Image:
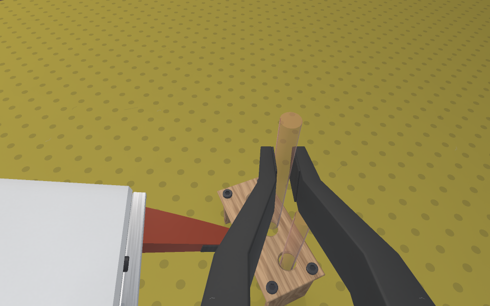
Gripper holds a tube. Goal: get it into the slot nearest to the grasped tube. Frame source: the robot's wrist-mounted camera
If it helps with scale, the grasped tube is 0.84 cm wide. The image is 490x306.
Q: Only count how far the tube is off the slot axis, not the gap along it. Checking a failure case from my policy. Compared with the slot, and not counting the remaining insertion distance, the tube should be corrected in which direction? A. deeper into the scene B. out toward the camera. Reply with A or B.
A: B

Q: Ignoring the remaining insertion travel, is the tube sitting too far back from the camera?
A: Yes.

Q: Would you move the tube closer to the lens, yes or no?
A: Yes

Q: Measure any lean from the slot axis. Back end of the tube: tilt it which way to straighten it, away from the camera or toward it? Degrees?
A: Away from the camera, 5°
